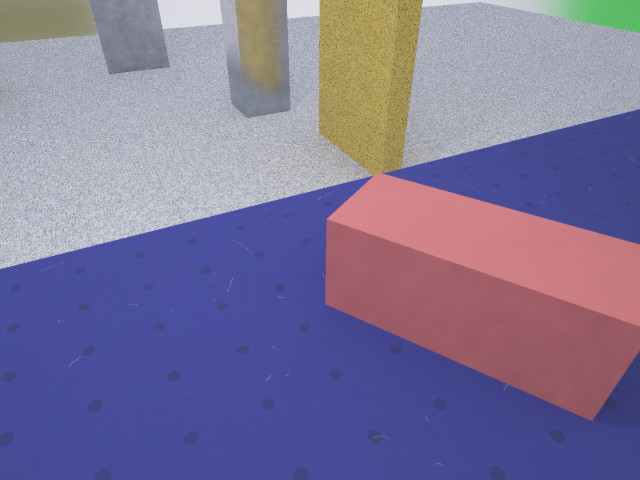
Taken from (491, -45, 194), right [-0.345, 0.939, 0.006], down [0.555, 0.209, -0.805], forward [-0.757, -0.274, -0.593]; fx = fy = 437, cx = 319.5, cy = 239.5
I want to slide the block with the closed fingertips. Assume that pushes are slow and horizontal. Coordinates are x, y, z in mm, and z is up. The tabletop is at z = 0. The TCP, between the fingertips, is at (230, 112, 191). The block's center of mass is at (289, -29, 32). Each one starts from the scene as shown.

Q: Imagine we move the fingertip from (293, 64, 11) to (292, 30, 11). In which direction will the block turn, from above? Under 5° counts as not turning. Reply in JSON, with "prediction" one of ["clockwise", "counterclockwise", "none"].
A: {"prediction": "none"}

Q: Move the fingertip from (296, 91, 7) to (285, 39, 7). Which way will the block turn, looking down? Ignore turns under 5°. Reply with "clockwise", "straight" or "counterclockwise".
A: straight

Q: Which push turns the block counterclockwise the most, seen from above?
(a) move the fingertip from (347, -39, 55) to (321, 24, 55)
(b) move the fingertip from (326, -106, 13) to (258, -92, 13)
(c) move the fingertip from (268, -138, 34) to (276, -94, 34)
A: (a)

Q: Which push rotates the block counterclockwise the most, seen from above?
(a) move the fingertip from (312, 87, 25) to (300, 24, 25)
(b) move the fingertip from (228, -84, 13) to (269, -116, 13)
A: (b)
